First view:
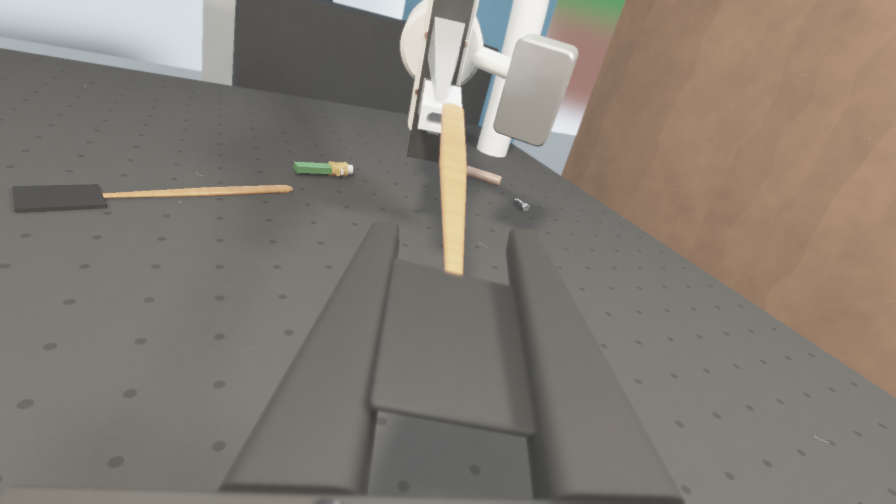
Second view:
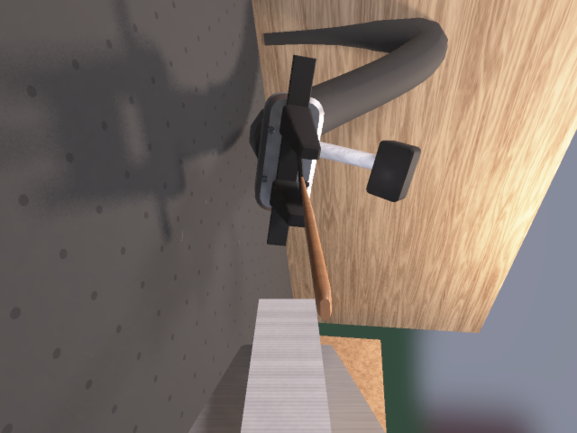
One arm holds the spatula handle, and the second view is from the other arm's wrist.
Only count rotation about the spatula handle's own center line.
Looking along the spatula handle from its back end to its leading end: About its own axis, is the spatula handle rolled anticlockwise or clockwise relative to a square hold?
Clockwise

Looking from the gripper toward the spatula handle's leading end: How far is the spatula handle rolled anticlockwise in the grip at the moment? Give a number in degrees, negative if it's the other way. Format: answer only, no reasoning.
-14
